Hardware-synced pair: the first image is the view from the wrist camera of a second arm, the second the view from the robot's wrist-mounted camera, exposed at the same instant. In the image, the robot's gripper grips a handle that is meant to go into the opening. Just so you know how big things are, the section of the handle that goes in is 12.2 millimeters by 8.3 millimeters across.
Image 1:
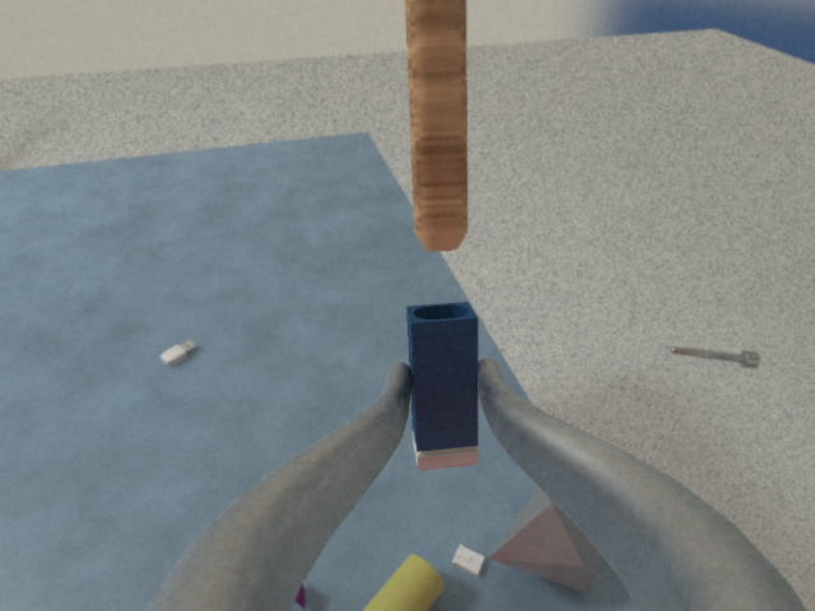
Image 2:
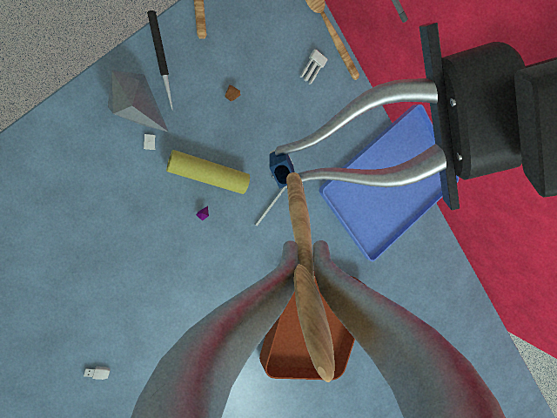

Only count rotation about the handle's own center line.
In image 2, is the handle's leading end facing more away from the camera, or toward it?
Away
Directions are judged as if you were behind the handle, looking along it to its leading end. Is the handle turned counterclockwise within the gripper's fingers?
Yes
